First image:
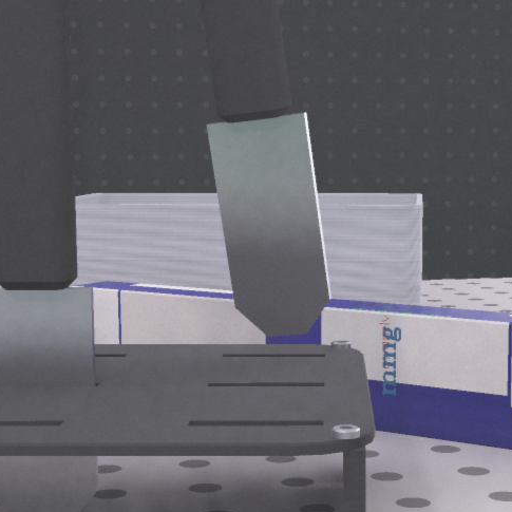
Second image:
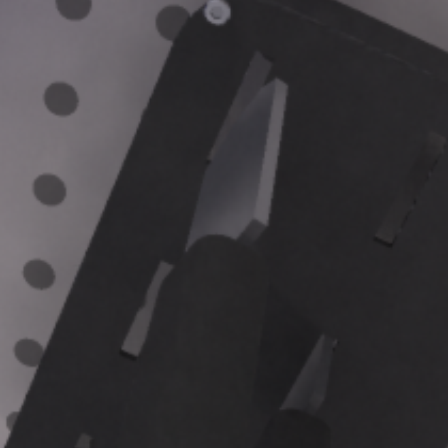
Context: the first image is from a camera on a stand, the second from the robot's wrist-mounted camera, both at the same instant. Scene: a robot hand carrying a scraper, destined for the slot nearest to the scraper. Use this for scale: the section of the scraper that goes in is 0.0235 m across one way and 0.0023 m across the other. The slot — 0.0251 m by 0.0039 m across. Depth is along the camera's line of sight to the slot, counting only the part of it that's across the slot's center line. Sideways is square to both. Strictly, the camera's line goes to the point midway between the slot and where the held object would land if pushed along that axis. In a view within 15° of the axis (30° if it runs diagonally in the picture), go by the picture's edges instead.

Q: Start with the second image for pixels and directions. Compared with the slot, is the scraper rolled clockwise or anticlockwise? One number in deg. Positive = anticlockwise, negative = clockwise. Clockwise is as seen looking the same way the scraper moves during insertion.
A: -11
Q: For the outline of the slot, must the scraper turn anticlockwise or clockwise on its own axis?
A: anticlockwise
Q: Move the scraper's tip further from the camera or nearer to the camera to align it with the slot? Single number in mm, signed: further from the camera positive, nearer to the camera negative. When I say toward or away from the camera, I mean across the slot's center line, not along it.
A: 4
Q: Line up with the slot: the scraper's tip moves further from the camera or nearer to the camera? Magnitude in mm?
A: 4 mm further
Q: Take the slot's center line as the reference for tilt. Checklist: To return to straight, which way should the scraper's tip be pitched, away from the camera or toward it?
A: The tip should be pitched 8° away from the camera.
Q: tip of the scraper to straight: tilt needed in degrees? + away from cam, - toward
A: +8°
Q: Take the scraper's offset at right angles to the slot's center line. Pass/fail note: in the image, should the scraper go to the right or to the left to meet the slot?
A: To the left
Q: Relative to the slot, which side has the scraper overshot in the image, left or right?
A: Right
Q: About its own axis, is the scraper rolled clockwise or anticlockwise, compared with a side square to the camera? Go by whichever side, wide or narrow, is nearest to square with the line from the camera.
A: clockwise
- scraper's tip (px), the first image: (287, 334)
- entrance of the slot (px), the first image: (273, 355)
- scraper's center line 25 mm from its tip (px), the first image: (272, 233)
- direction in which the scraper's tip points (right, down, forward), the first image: [0.13, 0.96, 0.24]
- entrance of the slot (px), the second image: (239, 112)
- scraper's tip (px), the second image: (249, 108)
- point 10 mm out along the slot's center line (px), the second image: (231, 129)
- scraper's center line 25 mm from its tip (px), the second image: (235, 178)
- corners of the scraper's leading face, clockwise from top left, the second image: (261, 87), (267, 90), (237, 128), (232, 125)
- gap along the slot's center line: 5 mm
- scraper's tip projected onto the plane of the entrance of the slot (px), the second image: (253, 99)
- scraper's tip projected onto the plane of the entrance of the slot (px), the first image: (287, 356)
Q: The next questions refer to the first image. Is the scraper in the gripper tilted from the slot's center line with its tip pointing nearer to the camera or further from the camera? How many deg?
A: 6° further
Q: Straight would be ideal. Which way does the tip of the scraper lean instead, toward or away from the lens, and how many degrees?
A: Away from the lens, 6°
